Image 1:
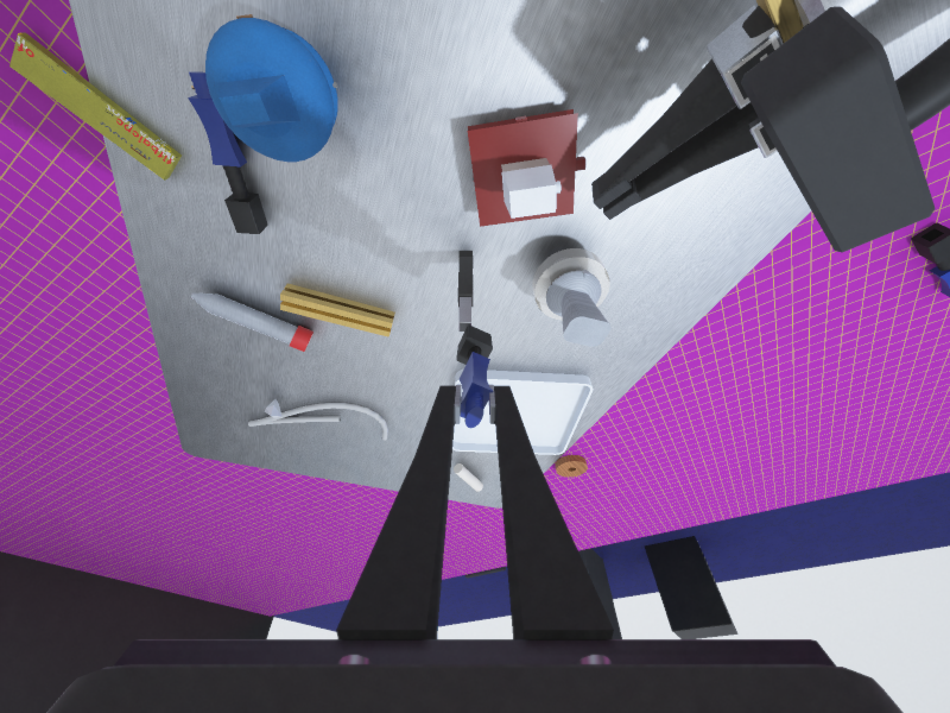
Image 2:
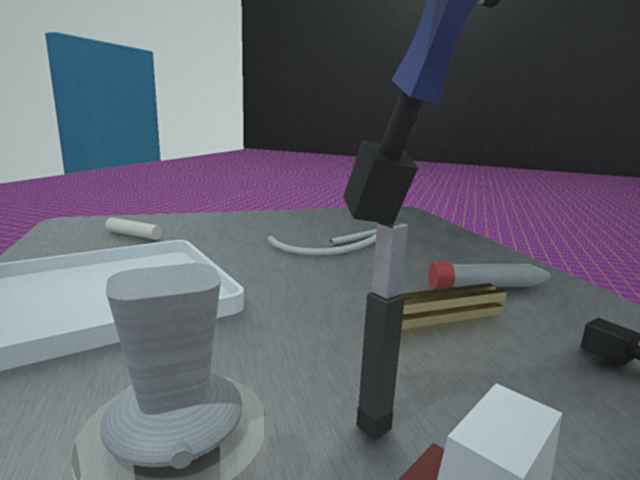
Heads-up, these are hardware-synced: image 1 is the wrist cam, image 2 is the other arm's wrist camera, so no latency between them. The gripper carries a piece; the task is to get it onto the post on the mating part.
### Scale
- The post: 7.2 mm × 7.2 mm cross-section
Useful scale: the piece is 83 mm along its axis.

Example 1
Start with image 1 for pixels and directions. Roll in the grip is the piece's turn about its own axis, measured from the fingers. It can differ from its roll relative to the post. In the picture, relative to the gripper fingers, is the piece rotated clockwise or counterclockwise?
It's rotated clockwise.
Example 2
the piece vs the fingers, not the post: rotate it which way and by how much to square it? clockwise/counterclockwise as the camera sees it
counterclockwise, 25°
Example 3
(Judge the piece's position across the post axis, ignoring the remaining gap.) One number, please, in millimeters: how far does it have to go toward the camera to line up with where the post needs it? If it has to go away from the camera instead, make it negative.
+6.8 mm
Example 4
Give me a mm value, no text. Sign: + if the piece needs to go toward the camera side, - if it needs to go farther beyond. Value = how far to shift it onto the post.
6.8
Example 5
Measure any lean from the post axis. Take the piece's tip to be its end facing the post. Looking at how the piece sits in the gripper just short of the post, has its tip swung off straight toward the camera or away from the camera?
Its tip has swung 21° away from the camera.
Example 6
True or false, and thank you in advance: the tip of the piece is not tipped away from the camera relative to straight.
False
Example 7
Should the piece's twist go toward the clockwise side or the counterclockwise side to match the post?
counterclockwise
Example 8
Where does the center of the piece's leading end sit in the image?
(474, 340)
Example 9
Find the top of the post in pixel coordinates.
(465, 327)
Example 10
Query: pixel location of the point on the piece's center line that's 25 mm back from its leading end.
(474, 357)
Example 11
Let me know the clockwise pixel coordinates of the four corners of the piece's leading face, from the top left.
(468, 324), (491, 334), (480, 356), (457, 346)
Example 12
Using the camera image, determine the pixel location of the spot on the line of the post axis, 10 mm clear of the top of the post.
(465, 338)
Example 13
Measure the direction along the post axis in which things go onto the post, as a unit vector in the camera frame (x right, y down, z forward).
[-0.01, -0.68, 0.73]
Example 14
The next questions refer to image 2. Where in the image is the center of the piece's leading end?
(367, 210)
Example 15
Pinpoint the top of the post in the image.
(392, 222)
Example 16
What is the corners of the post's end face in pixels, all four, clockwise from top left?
(379, 222), (391, 219), (405, 223), (393, 226)
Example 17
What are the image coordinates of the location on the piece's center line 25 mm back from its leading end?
(394, 141)
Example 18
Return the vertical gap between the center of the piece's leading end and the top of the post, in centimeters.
0.35
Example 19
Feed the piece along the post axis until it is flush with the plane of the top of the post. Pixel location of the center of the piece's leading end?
(366, 220)
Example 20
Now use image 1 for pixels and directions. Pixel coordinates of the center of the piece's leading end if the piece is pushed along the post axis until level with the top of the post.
(474, 336)
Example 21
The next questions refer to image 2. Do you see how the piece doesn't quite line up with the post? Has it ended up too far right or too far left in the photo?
It's ended up too far left.
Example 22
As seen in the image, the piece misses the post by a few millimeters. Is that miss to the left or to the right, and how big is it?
To the left, 8.6 mm
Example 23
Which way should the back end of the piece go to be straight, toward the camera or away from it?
Away from the camera, by 14°.
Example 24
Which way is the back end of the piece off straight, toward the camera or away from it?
Toward the camera, by 14°.
